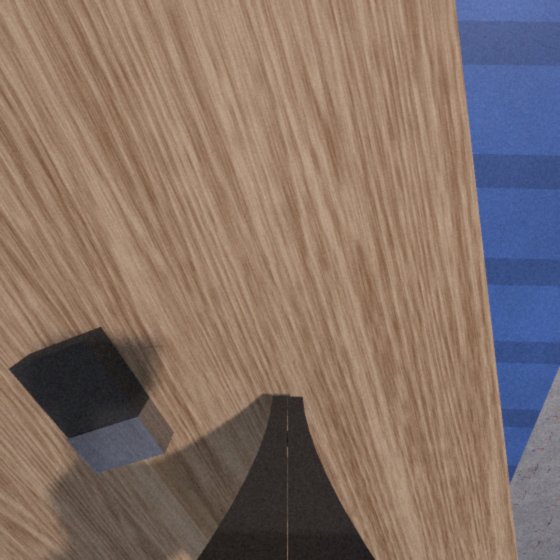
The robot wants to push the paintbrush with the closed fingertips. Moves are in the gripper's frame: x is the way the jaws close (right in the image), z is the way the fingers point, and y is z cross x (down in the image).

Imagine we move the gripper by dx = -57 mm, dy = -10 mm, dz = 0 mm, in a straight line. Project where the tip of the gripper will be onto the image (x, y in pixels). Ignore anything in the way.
(168, 387)

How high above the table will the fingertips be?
8 mm

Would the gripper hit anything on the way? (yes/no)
no
